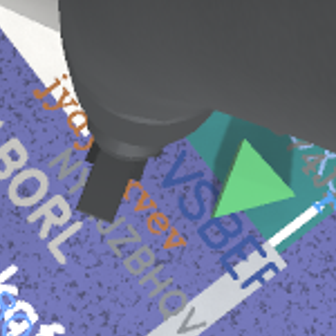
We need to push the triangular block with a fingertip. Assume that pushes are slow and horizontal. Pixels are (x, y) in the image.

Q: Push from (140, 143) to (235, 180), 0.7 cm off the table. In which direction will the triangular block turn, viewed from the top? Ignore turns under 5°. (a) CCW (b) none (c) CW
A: b
